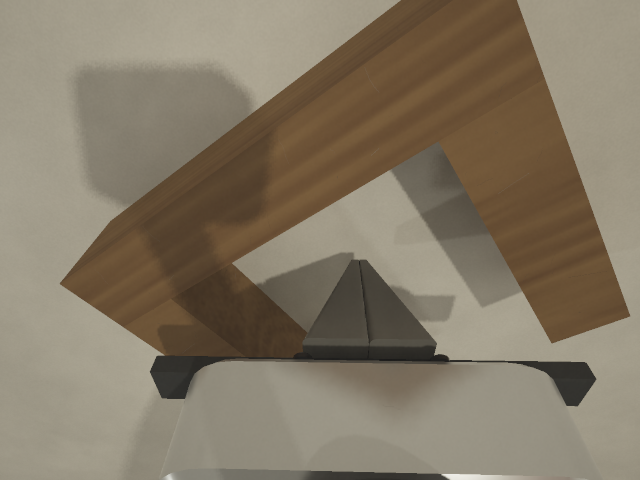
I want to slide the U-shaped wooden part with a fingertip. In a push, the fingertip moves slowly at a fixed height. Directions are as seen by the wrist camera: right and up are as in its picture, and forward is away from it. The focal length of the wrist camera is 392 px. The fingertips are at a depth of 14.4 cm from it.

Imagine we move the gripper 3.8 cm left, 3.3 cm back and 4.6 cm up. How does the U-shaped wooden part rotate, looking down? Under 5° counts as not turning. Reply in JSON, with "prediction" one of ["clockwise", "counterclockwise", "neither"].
{"prediction": "neither"}
